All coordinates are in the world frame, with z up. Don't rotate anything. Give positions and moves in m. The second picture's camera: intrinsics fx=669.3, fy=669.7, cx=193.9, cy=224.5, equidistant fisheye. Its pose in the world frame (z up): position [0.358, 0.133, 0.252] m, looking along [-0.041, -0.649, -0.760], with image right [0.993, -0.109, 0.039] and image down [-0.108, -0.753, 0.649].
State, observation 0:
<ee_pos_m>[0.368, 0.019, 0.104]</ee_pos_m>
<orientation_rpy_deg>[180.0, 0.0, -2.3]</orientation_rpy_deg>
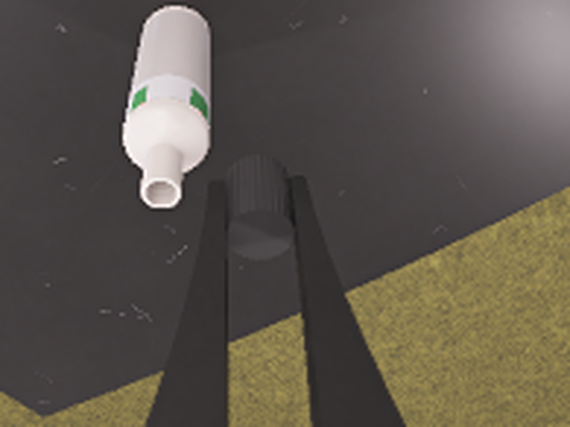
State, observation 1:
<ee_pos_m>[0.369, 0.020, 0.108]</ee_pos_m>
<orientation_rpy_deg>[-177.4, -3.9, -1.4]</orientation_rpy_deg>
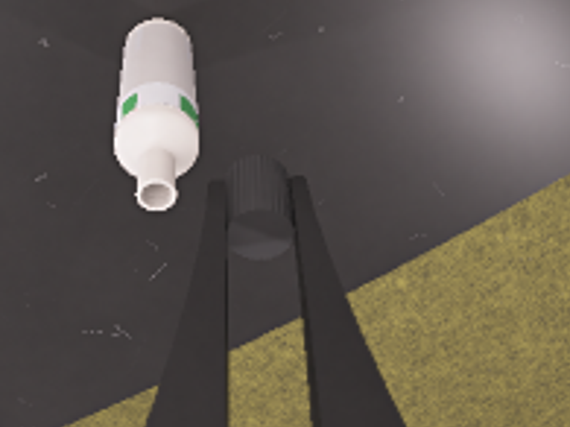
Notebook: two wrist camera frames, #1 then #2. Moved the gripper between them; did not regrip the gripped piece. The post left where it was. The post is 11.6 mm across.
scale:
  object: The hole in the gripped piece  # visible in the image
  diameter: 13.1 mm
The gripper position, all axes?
[0.369, 0.020, 0.108]
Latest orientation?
[-177.4, -3.9, -1.4]
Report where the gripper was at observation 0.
[0.368, 0.019, 0.104]
